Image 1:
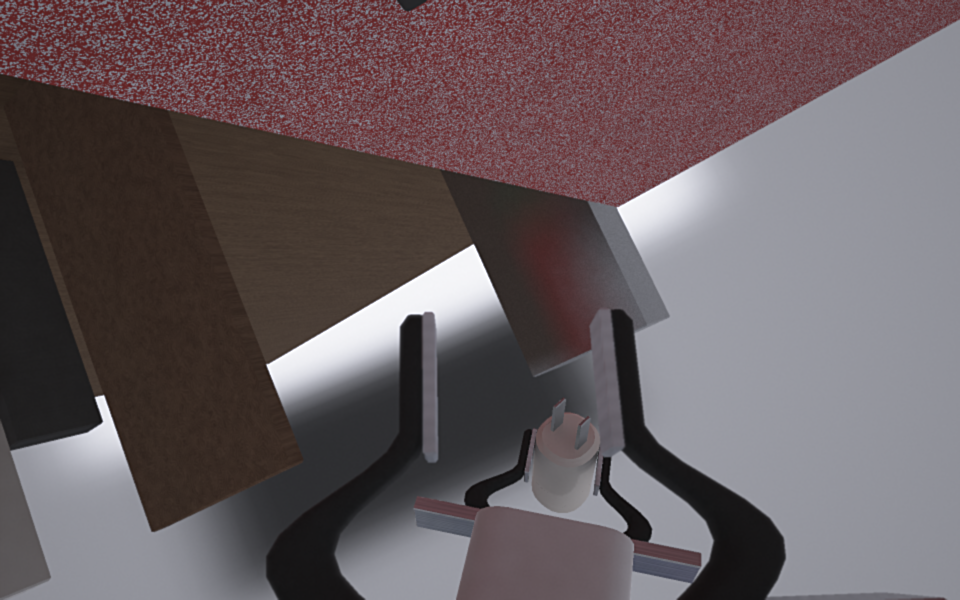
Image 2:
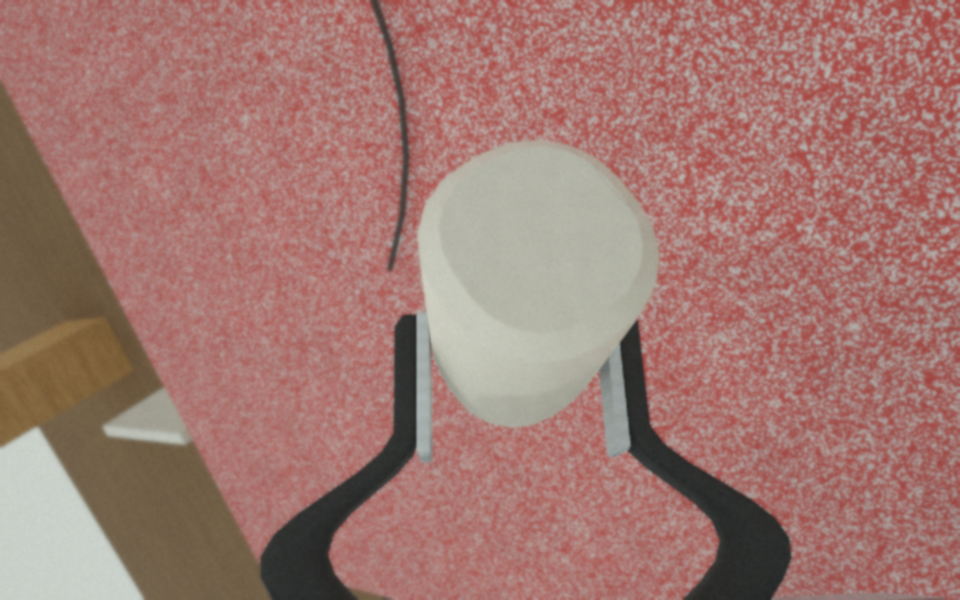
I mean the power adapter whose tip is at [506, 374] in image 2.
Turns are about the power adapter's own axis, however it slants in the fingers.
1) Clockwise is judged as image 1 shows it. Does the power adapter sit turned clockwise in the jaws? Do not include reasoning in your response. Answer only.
Yes
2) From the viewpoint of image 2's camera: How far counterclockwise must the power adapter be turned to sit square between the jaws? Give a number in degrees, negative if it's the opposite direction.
-31.9
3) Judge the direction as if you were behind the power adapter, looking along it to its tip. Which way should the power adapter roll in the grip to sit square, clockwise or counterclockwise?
Clockwise
